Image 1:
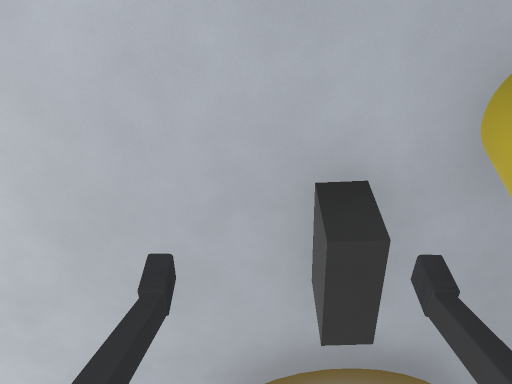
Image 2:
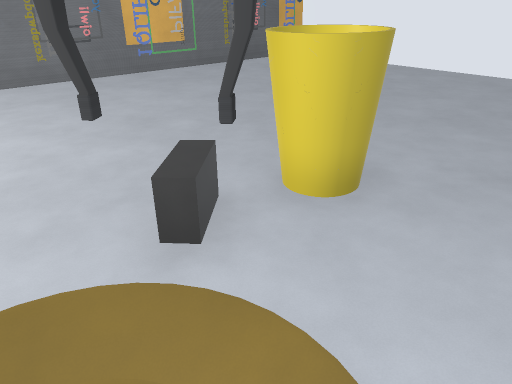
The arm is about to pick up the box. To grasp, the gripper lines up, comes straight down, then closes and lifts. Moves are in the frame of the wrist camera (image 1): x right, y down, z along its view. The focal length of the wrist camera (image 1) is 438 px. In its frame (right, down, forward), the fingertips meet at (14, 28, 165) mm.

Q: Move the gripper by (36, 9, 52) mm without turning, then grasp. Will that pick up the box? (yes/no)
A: yes

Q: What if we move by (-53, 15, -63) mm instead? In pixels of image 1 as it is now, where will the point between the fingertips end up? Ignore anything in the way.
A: (89, 376)

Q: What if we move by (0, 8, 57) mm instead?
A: (284, 263)

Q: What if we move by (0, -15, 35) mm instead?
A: (287, 220)

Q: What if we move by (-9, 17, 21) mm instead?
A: (267, 298)
